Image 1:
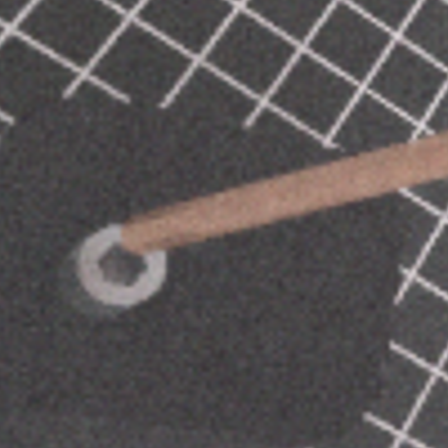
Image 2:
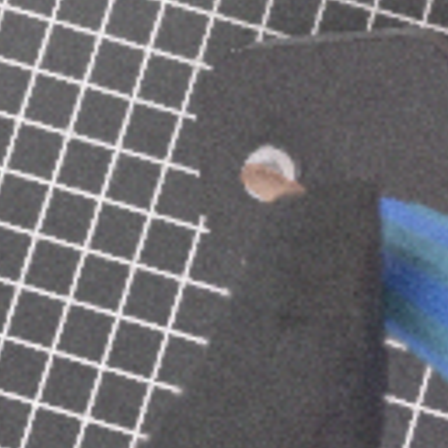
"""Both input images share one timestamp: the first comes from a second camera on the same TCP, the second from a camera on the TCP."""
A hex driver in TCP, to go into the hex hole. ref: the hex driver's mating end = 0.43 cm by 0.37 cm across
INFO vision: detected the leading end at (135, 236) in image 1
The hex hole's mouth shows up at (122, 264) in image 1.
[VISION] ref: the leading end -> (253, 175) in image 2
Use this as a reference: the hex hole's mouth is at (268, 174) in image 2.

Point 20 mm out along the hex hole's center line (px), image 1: (194, 218)
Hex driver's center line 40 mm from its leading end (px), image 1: (429, 158)
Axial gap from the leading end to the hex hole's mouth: 6.9 mm
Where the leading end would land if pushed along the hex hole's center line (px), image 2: (260, 167)
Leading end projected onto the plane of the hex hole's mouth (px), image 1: (112, 251)
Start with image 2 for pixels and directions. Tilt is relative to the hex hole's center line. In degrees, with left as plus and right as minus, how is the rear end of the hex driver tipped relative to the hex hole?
-20°
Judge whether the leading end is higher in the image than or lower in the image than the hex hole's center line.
Higher
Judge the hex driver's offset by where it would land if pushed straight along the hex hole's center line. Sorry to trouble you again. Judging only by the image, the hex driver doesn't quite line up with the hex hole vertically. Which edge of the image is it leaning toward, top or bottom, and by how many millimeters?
Top, 1.1 mm
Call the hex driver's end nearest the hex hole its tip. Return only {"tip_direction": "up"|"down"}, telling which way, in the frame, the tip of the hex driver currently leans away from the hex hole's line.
{"tip_direction": "down"}
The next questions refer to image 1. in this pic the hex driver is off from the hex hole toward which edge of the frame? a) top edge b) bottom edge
a
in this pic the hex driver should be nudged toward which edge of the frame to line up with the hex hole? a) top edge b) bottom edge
b
